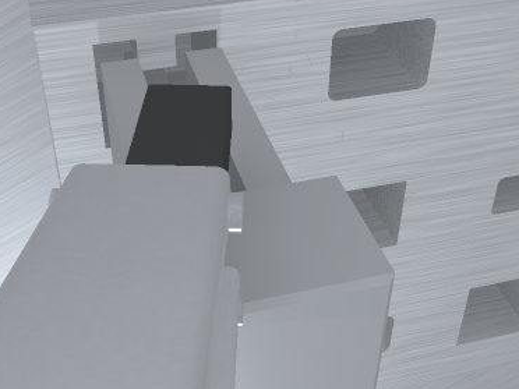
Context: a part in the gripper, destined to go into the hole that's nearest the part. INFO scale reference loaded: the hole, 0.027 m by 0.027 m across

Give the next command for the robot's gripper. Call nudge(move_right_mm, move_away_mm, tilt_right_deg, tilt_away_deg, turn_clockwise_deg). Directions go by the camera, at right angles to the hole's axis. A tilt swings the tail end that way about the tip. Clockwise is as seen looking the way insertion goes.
nudge(0.0, 0.2, 0, 0, 0)

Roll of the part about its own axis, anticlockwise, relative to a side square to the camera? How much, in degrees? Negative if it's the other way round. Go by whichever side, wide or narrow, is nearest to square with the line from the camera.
-13.4
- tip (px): (164, 103)
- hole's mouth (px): (159, 90)
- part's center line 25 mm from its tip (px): (188, 170)
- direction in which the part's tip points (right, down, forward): [-0.26, -0.59, 0.77]
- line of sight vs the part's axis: 33.5 degrees
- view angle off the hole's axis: 32.3 degrees
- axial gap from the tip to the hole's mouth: 5.9 mm
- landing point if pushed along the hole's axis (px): (159, 90)
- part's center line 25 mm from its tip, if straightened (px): (187, 170)
